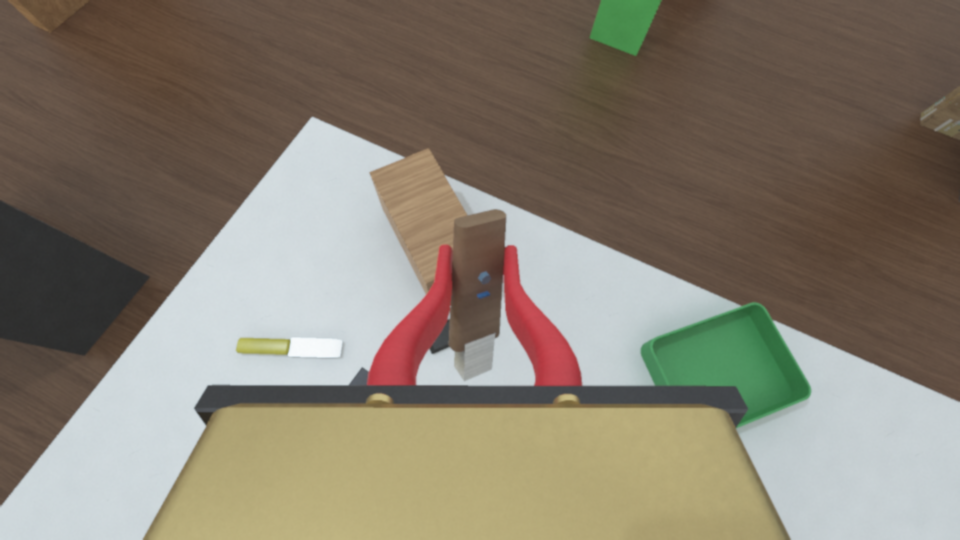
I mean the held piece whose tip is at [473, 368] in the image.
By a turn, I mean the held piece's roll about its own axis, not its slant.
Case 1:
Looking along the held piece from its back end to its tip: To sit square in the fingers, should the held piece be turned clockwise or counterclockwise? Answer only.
Clockwise

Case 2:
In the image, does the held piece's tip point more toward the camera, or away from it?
Away

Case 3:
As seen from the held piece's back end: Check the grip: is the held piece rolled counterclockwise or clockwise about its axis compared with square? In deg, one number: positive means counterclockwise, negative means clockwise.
30.6
